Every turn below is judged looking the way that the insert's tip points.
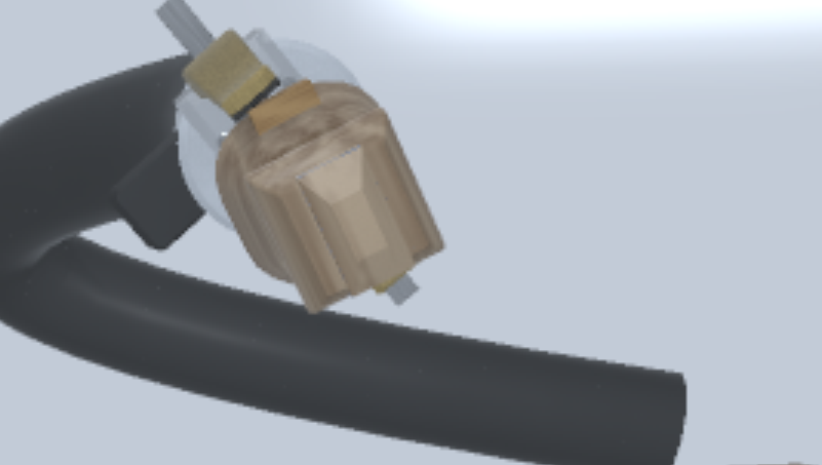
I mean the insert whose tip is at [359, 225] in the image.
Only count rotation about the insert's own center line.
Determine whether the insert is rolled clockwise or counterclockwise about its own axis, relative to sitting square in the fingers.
Counterclockwise
